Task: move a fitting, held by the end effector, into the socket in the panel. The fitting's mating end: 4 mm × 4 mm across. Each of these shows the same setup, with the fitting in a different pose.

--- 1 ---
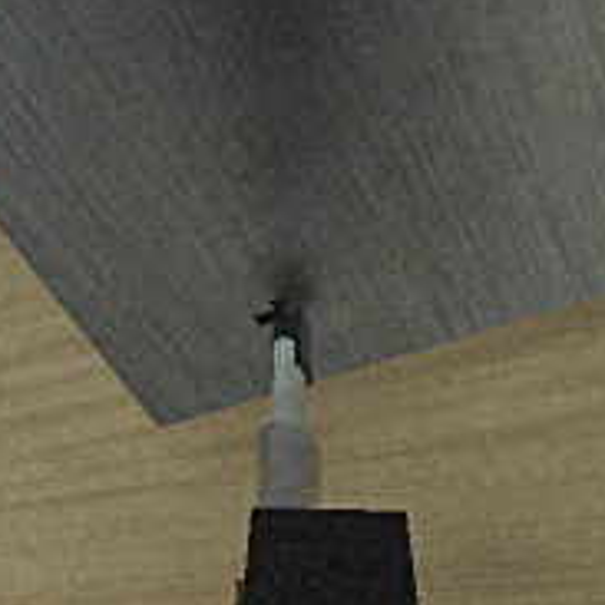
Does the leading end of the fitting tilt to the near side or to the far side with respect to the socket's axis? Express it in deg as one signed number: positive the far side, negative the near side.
0

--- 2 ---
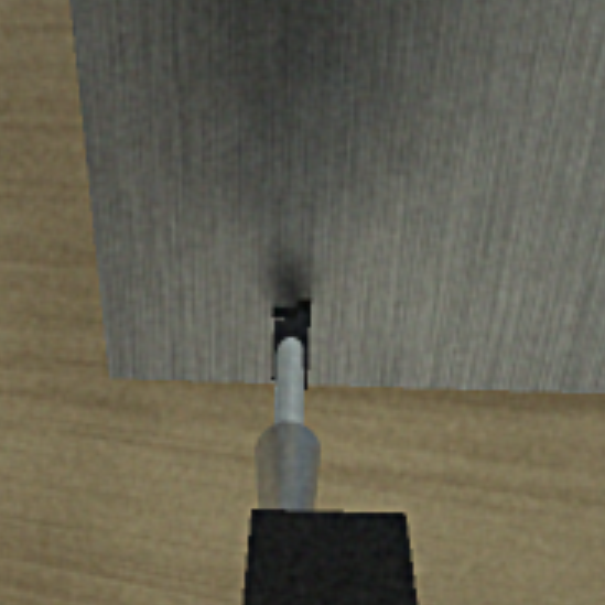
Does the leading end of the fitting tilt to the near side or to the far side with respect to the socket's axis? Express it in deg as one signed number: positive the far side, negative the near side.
0

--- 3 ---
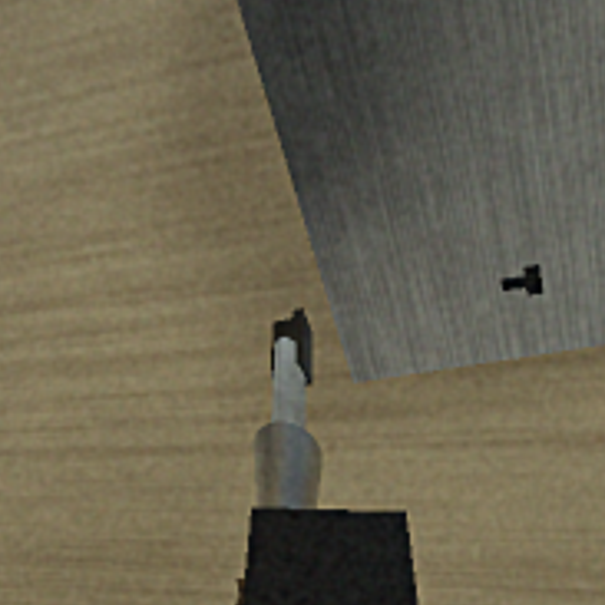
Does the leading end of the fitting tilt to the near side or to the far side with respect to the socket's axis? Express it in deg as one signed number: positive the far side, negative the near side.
0

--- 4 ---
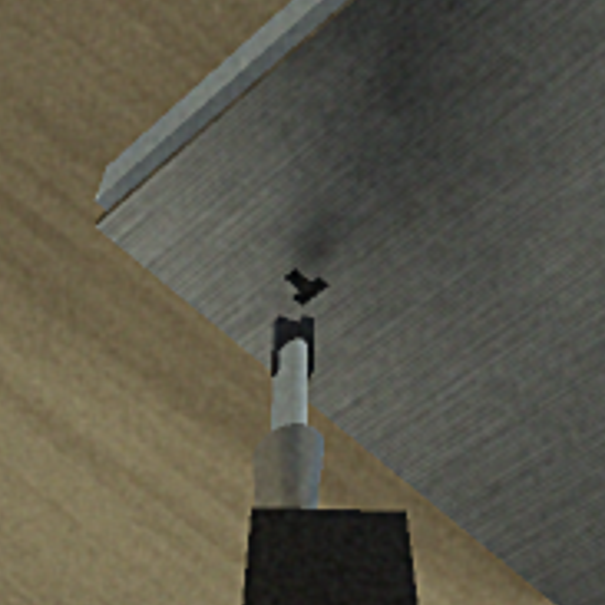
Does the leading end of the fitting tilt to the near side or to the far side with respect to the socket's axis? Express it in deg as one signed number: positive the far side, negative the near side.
-7

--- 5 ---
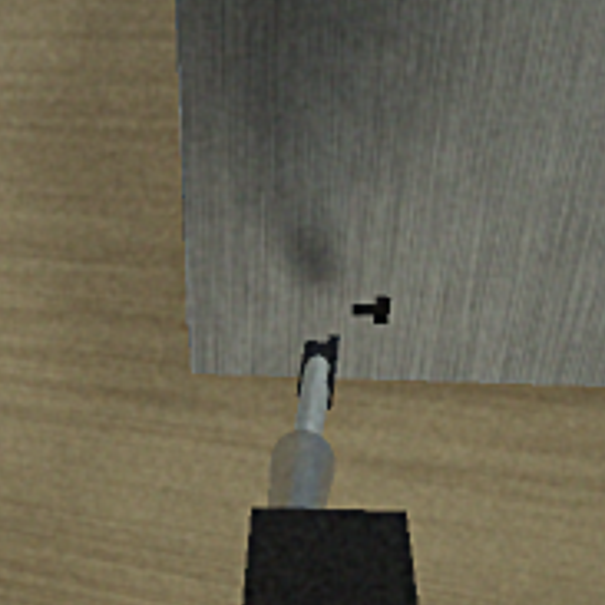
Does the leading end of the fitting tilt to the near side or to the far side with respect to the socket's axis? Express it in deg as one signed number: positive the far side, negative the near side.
+5

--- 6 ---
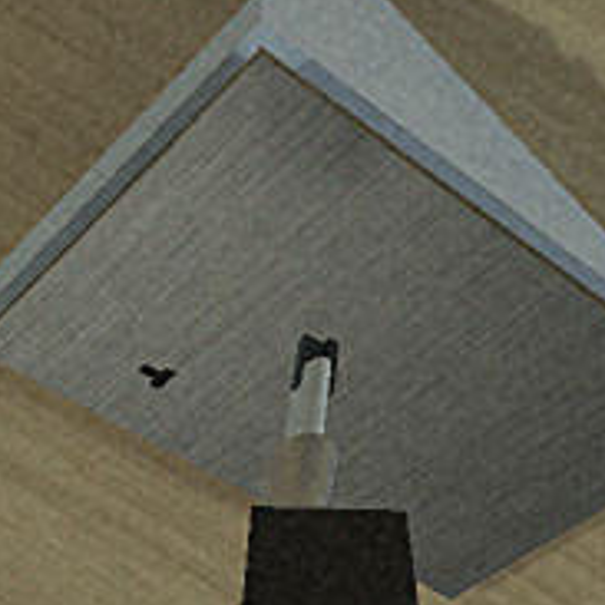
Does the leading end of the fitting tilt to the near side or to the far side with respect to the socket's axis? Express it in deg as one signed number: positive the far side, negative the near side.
+4

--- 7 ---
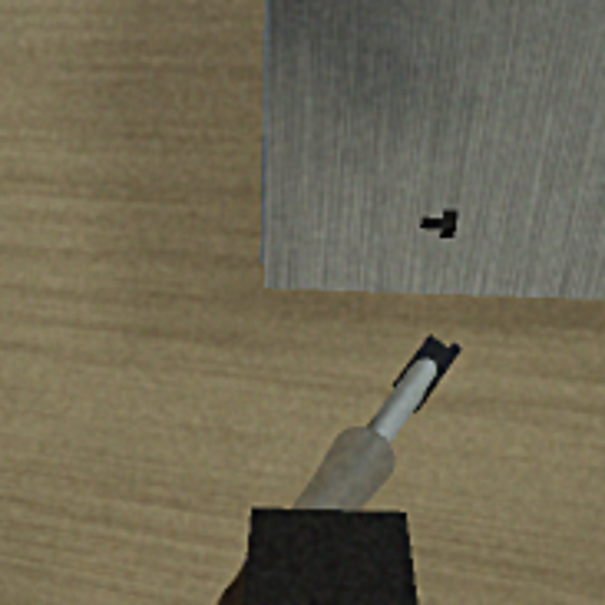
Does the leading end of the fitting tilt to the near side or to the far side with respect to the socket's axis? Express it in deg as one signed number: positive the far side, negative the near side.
+7

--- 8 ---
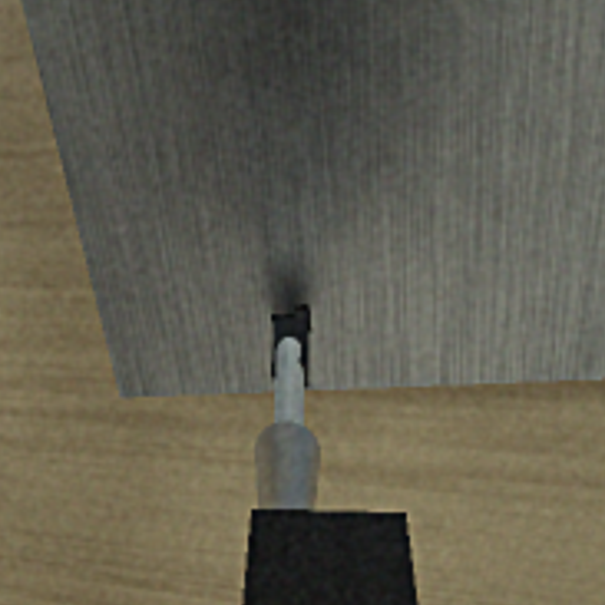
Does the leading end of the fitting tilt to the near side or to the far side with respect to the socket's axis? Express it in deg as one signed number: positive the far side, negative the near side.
0
